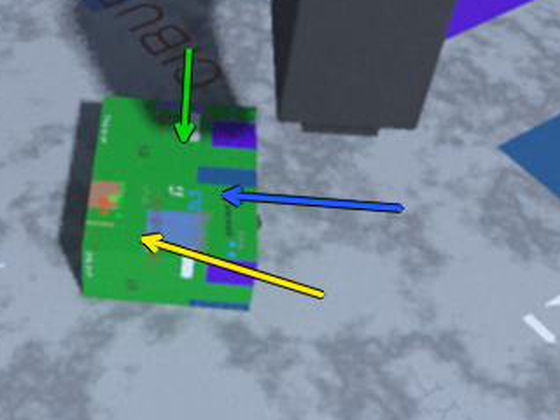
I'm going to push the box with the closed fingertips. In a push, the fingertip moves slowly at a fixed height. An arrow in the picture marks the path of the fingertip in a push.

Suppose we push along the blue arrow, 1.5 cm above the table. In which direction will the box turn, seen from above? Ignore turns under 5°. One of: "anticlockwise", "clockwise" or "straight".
straight

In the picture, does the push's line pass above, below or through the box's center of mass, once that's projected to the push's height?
Through it

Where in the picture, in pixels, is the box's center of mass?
[173, 198]

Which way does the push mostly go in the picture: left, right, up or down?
left

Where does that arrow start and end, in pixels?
From [399, 208] to [224, 195]
